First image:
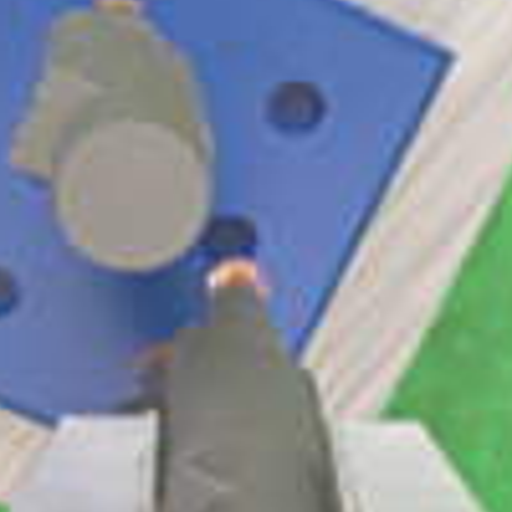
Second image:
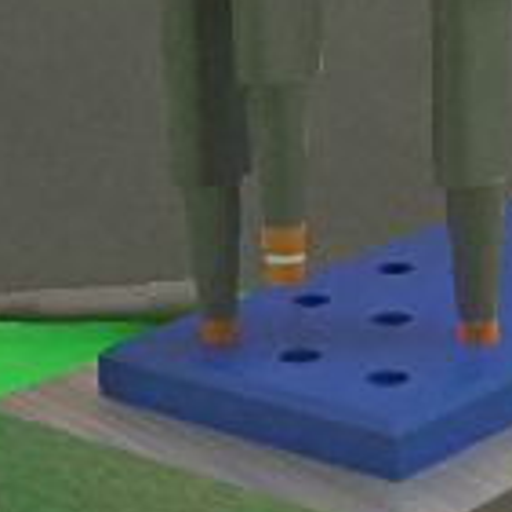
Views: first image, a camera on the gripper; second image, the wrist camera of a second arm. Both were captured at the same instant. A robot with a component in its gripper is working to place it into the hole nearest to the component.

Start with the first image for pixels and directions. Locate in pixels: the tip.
(236, 285)
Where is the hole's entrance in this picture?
(229, 241)
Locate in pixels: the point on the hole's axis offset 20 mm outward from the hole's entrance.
(242, 293)
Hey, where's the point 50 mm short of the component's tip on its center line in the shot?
(249, 460)
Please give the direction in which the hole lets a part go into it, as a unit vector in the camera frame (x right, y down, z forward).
[-0.08, -0.33, 0.94]
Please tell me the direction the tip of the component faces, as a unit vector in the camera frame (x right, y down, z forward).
[-0.03, -0.34, 0.94]
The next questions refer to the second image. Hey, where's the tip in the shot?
(285, 280)
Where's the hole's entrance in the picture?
(300, 356)
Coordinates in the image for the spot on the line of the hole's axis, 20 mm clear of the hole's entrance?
(295, 221)
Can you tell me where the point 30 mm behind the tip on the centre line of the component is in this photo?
(278, 71)
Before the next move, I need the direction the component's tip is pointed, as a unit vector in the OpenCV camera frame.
[0.03, 0.98, 0.19]
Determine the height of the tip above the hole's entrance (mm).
11 mm
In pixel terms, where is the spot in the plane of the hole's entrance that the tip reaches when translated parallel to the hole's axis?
(288, 355)
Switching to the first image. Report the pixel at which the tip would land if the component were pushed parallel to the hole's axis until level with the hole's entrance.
(229, 257)
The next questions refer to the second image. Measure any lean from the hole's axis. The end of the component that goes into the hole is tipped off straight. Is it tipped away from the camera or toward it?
toward
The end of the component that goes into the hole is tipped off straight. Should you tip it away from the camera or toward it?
away
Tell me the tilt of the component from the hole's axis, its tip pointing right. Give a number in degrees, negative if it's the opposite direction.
0
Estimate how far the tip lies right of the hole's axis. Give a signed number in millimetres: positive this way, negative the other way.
-2
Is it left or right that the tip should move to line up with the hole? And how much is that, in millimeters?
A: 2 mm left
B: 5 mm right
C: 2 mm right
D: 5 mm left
C
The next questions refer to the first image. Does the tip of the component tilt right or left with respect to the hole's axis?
Right
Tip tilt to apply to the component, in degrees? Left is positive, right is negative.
+3°
